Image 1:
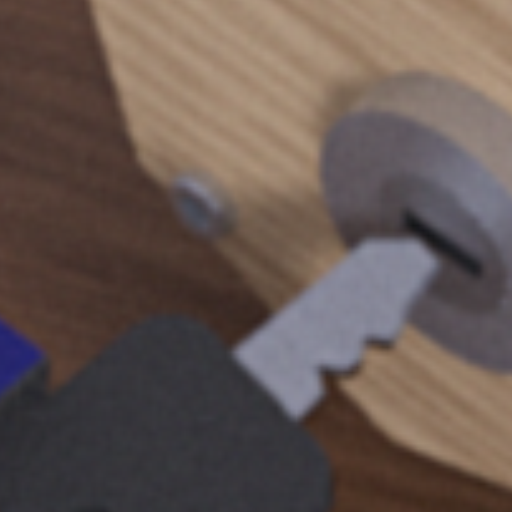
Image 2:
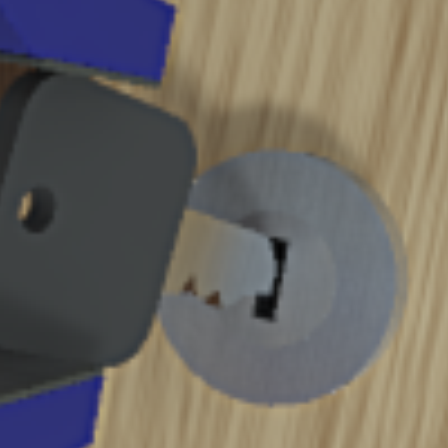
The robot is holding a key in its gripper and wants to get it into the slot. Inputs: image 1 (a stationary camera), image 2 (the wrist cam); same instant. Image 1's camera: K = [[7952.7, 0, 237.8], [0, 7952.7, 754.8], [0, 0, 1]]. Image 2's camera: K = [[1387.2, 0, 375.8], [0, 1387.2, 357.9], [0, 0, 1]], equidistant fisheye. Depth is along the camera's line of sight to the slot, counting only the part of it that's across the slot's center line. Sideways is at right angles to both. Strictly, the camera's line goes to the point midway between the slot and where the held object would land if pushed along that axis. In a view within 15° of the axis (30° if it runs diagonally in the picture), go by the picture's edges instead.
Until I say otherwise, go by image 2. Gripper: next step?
Tilt the key's rear end 15.0° down in the image and 12.9° toward the camera, pivoting on its leading end. Then guide it straight in.
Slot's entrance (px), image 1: [442, 243]
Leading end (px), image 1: [428, 255]
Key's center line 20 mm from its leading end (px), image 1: [248, 407]
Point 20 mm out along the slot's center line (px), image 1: [287, 382]
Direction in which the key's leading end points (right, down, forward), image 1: [0.76, -0.64, 0.13]
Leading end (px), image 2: [265, 279]
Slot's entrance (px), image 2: [270, 278]
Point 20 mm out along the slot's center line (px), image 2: [203, 291]
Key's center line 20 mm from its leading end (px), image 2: [148, 243]
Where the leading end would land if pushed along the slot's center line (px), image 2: [270, 278]
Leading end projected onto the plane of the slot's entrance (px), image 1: [441, 243]
